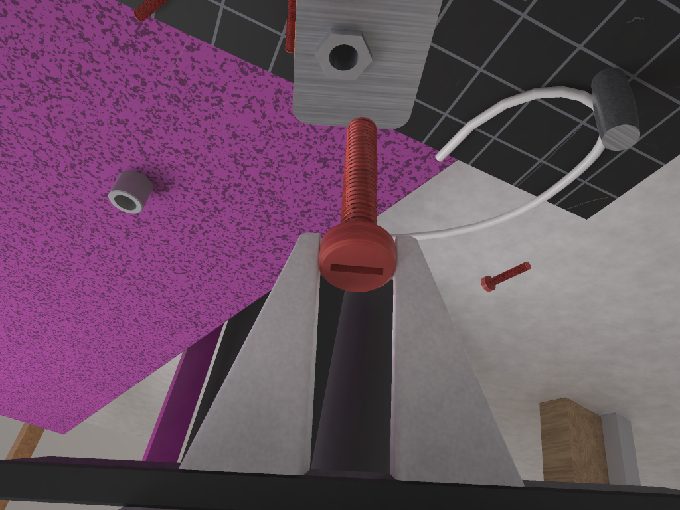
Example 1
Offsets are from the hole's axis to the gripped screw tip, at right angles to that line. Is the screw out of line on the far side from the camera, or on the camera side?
On the far side from the camera, 2.7 mm.
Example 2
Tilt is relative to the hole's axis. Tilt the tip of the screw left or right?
Left
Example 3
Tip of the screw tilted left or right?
Right
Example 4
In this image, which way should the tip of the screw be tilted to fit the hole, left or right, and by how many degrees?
Left, 4 degrees
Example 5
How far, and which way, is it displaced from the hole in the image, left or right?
3.8 mm right
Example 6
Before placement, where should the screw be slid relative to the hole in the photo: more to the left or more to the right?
It should be slid more to the left.
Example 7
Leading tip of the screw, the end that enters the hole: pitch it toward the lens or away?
Toward the lens
